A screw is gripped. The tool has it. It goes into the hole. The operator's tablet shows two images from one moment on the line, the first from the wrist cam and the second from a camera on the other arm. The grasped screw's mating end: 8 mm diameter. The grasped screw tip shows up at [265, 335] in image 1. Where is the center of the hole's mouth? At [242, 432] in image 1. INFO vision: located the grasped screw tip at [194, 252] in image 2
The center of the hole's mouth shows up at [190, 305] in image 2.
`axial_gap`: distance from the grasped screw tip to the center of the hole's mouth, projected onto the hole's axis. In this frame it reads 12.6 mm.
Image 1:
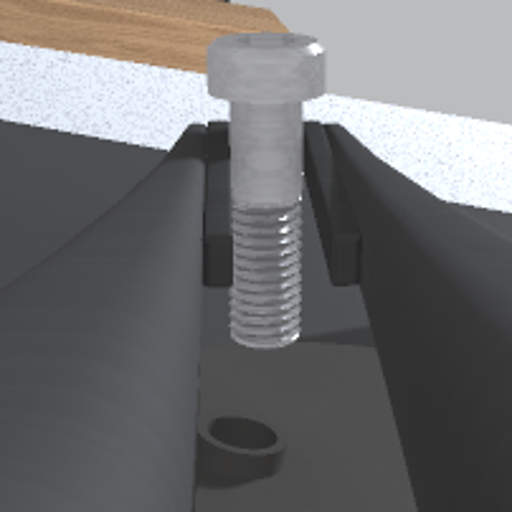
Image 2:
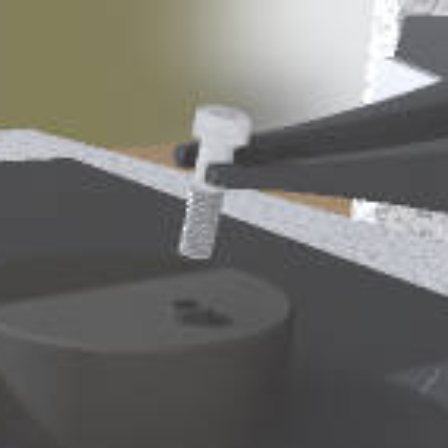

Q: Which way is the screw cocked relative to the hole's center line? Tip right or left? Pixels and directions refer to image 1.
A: right
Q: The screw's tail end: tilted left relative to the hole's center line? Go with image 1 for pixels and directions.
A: yes
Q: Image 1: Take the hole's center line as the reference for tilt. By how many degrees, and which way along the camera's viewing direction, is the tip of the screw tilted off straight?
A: 3.3° away from the camera
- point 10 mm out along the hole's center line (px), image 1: [257, 354]
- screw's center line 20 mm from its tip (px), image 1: [266, 162]
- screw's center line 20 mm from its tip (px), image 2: [212, 170]
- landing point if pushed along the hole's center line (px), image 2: [191, 304]
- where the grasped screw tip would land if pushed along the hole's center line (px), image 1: [245, 435]
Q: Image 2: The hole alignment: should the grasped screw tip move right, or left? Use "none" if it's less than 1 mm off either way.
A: none
